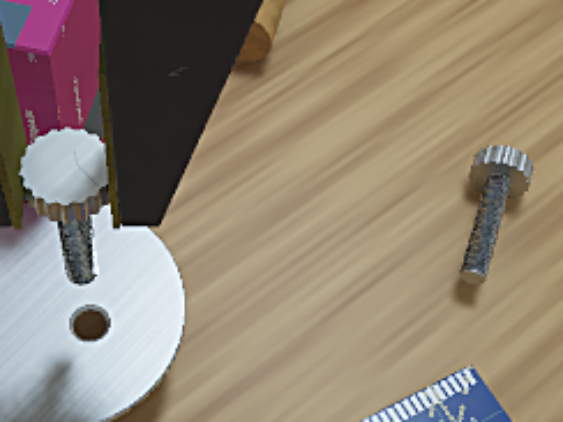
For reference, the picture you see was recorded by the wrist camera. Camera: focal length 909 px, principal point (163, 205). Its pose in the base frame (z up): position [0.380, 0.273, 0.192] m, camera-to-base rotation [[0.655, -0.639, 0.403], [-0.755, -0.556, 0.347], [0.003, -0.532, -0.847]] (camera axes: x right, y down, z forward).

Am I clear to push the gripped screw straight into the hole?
Yes. It's lined up and straight, so slide it straight in.
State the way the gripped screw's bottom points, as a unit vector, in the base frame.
[-0.01, 0.00, -1.00]
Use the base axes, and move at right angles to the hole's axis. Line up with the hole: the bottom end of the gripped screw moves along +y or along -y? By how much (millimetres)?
+y, 0.2 mm
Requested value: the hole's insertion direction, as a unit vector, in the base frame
[0.00, 0.00, -1.00]
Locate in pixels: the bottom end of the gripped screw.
(81, 272)
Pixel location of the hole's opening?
(89, 323)
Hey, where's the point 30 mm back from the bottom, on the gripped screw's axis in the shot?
(68, 181)
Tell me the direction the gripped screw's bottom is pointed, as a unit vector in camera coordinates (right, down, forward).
[-0.01, 0.54, 0.84]
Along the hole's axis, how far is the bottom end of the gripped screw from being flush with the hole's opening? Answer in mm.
22.8 mm
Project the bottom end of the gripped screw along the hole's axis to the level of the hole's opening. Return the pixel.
(90, 324)
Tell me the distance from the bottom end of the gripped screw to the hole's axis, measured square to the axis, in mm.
0.2 mm
